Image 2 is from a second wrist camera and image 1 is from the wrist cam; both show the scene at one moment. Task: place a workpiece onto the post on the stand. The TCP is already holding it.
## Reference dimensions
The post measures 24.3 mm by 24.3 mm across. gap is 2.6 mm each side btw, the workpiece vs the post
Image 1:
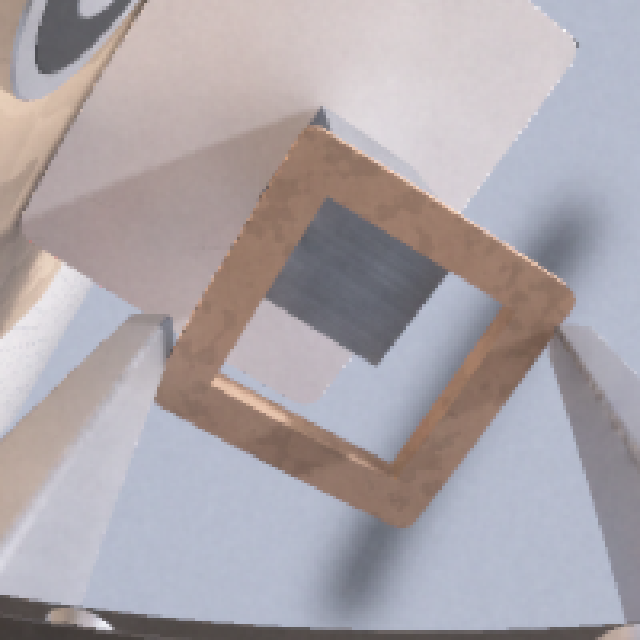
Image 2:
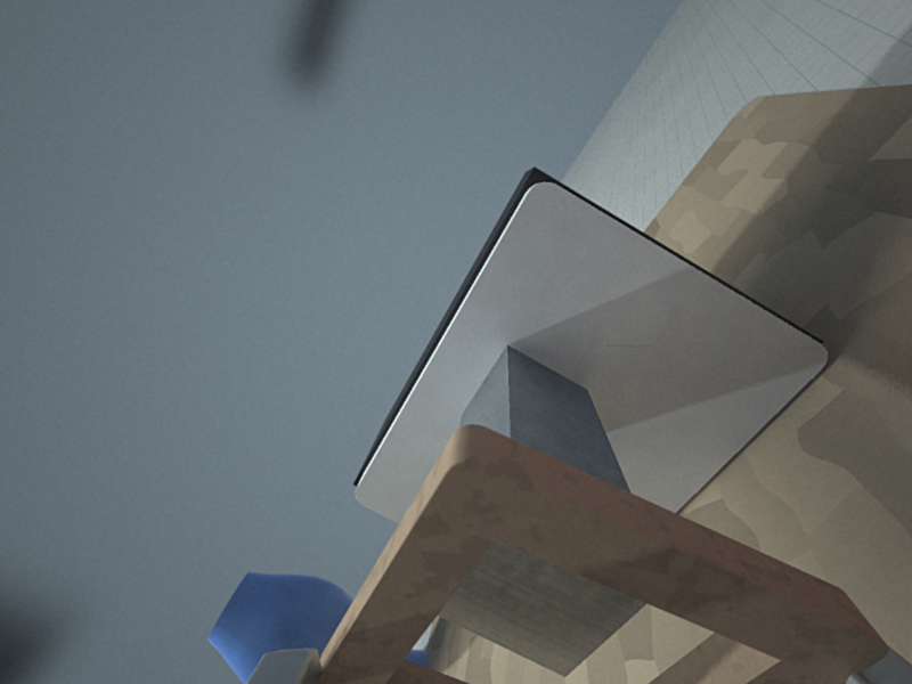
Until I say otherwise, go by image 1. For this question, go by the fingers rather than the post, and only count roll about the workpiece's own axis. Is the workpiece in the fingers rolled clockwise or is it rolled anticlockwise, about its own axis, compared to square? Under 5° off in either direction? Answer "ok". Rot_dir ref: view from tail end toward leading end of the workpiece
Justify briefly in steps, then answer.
Across its leading end, its midline runs from (224, 257) to (483, 405)
Square in the fingers, that would run from (205, 335) to (511, 334)
So it's rolled about 31° clockwise
=> clockwise

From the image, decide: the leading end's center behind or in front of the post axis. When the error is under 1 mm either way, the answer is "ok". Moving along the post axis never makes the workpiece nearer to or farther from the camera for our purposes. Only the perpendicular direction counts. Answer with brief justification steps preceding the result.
Image 1: leading end at (360, 335), post at (357, 263)
Image 2: leading end at (549, 630), post at (541, 597)
Let g be the gap along the axis, d the offset away from image 1's camera, and s the offset to the right in image 1
s ≈ -2.0 mm
In image 1 it looks 9.8 mm out along the axis: 0.32 g + 0.95 d + 0.03 s = 9.8
In image 2 it looks 3.2 mm out along the axis: 0.79 g - 0.6 d + 0.12 s = 3.2
Solving: g = 9.7 mm, d = 7.1 mm
=> behind

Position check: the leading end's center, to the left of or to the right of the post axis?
left

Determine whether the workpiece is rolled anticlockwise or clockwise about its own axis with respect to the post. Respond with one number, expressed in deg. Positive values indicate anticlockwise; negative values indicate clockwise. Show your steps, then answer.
Across its leading end, its midline runs from (224, 257) to (483, 405)
Matched to the post, that would run from (228, 251) to (479, 411)
So it's rolled about 3° anticlockwise
=> 3

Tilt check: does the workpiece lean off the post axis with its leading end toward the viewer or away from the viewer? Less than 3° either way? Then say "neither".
away

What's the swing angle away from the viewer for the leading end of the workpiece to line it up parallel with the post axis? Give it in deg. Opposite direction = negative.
-4

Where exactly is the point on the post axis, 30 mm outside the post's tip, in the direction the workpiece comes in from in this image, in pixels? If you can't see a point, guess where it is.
(380, 349)

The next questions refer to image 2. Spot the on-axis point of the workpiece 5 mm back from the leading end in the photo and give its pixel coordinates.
(555, 681)

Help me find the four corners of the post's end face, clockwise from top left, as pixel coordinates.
(512, 501), (669, 583), (565, 677), (427, 610)

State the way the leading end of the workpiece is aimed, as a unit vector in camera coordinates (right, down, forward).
[0.09, -0.41, 0.91]

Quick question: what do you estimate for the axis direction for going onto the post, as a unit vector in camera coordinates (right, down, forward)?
[0.10, -0.35, 0.93]

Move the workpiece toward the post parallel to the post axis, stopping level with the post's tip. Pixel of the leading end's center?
(542, 558)

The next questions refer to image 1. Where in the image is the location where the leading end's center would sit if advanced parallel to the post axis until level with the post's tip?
(355, 309)

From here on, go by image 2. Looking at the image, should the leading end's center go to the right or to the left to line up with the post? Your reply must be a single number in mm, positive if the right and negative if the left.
-0.6

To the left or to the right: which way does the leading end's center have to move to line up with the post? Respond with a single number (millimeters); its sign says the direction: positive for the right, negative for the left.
-0.6
